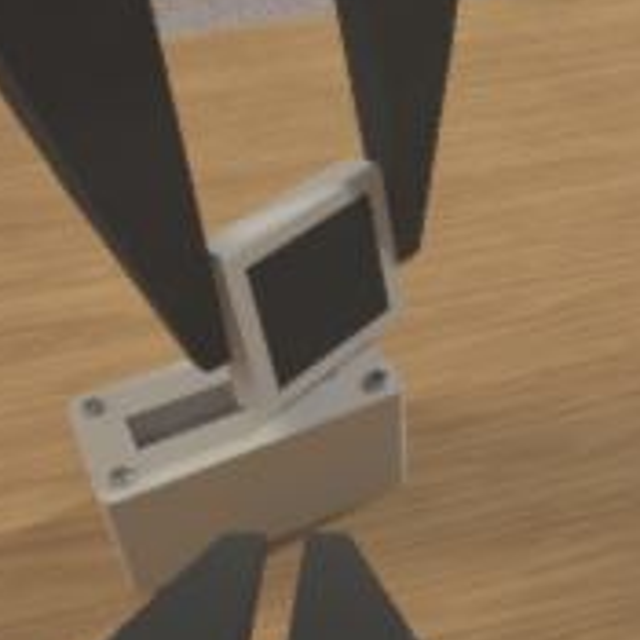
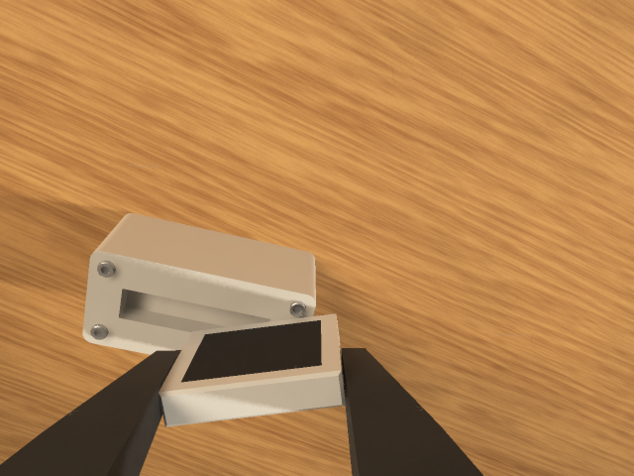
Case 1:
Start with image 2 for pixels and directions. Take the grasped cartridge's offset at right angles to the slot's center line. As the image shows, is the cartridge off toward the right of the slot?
Yes
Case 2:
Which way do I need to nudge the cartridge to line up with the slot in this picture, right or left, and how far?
Left, 24.0 mm
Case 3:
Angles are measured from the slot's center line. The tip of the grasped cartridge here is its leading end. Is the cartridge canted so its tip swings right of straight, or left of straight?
Right
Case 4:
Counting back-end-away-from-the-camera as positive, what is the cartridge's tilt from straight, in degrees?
-10 degrees
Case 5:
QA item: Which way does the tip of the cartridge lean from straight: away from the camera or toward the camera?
The tip leans 10° away from the camera.
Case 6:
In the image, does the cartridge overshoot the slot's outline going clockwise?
No.
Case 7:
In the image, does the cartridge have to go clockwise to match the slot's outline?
Yes.
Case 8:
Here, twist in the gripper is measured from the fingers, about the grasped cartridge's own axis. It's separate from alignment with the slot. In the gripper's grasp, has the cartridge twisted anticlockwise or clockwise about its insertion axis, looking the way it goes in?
Anticlockwise
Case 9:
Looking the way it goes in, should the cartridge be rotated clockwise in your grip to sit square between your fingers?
Yes
